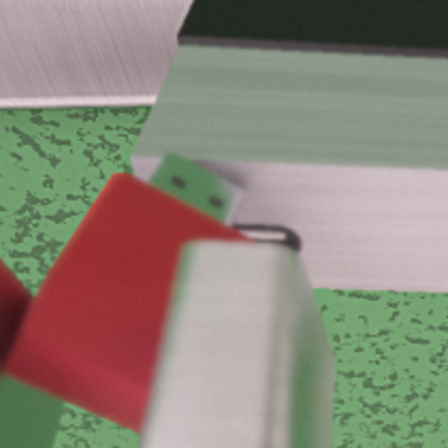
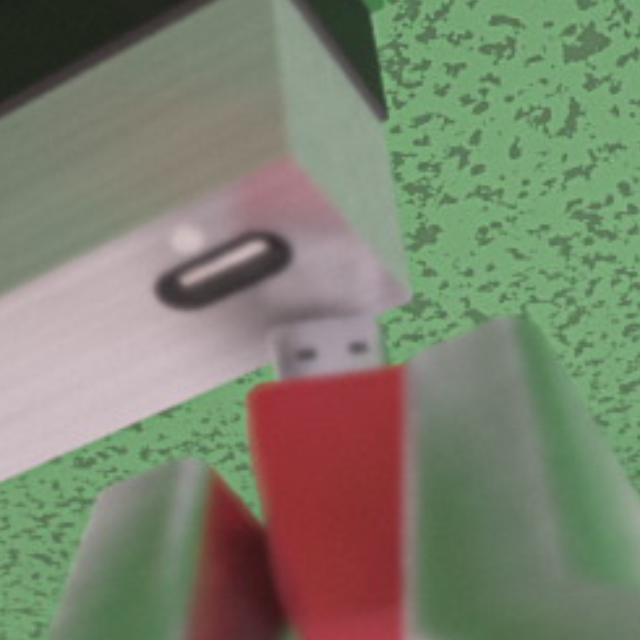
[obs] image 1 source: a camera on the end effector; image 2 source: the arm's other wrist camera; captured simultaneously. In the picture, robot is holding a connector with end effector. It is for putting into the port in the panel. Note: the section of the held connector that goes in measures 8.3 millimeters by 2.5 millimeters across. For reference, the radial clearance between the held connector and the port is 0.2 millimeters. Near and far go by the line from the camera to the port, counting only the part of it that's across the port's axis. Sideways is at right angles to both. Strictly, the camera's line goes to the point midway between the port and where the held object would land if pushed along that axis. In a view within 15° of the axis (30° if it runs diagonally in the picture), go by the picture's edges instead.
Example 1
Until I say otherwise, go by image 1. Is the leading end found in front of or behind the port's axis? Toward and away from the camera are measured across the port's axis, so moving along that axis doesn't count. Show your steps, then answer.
Image 1: leading end at (204, 177), port at (248, 240)
Image 2: leading end at (323, 328), port at (223, 272)
Let g be the gap along the axis, d the offset away from image 1's camera, and s the offset to the right in image 1
s ≈ -5.7 mm
In image 1 it looks -4.7 mm out along the axis: 0.72 g + 0.69 d + 0.02 s = -4.7
In image 2 it looks 4.4 mm out along the axis: 0.74 g - 0.66 d + 0.13 s = 4.4
Solving: g = 0.5 mm, d = -7.2 mm
Answer: In front

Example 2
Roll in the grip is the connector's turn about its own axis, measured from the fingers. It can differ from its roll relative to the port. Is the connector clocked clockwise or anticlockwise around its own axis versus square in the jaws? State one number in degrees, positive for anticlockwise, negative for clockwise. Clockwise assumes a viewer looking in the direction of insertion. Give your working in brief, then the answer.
Across its leading end, its midline runs from (163, 155) to (244, 199)
Square in the fingers, that would run from (161, 172) to (248, 182)
So it's rolled about 32° clockwise
Answer: -32

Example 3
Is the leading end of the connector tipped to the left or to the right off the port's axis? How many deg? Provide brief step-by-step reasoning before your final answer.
Leading end at (204, 177)
20 mm back along its center line: (117, 335)
If it were straight, that would be at (146, 339)
The difference has a component of 29.0 px to the left
At about 13.38 px/mm, that's 29.0 / 13.38 = 2.2 mm
Its rear end leans asin(2.2 / 20) = 6° that way, so its leading end points to the right
Answer: Right, 6°

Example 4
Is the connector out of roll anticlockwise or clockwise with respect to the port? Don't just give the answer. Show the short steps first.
Across its leading end, its midline runs from (163, 155) to (244, 199)
Matched to the port, that would run from (161, 172) to (248, 182)
So it's rolled about 32° clockwise
Answer: Clockwise

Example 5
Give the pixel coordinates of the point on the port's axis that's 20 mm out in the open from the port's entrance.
(202, 400)

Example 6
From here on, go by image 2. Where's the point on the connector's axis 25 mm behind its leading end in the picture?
(402, 625)

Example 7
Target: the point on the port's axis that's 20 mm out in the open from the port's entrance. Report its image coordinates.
(239, 521)

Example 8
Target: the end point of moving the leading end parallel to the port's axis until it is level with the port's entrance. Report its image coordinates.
(322, 323)

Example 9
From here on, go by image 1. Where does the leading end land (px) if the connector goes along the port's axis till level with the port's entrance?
(206, 173)

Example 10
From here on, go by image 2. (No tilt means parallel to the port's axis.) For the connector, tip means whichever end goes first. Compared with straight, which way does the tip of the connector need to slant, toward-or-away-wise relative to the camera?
Toward the camera

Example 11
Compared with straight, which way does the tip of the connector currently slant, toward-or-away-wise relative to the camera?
Away from the camera

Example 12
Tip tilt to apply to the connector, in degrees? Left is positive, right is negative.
-6°

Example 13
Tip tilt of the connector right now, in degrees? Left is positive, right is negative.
+6°
